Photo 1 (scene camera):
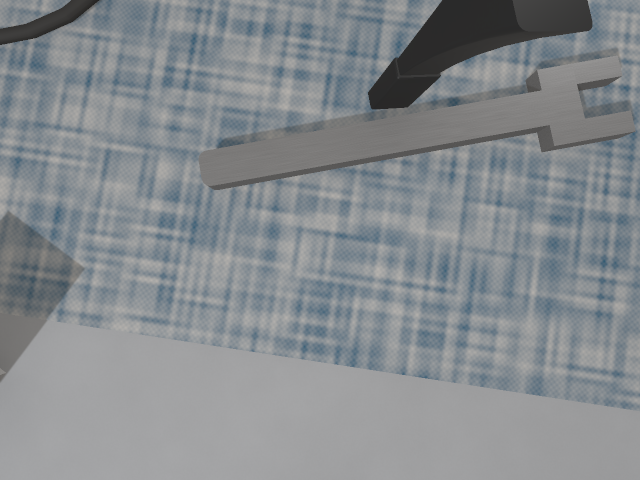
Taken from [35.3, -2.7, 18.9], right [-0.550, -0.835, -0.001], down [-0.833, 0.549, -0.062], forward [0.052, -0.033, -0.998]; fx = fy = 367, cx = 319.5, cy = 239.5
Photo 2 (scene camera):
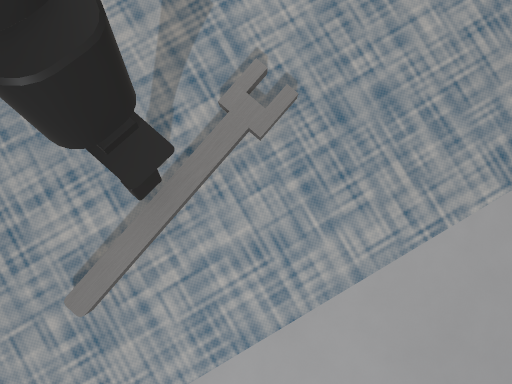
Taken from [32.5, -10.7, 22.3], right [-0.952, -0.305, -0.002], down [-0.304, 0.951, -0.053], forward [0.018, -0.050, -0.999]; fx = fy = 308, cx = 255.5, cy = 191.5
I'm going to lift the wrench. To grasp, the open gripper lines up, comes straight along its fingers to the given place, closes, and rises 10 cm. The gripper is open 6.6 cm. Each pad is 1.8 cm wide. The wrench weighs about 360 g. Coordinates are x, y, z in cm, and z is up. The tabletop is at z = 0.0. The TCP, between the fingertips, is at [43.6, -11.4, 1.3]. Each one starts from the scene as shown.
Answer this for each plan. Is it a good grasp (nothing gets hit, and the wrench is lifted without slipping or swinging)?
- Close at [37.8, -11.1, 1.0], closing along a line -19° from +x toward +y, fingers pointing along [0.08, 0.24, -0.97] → Yes
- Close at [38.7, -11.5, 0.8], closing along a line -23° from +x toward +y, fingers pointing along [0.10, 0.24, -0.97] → Yes
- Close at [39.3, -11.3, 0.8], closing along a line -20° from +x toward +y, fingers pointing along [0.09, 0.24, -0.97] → Yes
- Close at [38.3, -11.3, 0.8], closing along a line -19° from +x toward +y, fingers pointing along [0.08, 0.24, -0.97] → Yes
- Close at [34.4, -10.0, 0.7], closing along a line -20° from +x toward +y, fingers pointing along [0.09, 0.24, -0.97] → No
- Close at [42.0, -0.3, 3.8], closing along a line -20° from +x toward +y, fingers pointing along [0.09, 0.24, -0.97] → No
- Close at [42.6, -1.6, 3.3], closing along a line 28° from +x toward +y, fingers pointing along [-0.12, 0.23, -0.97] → No
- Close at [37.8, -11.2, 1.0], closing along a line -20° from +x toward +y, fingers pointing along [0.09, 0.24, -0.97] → Yes
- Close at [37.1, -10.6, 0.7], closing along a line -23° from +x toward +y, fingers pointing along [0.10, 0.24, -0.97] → Yes
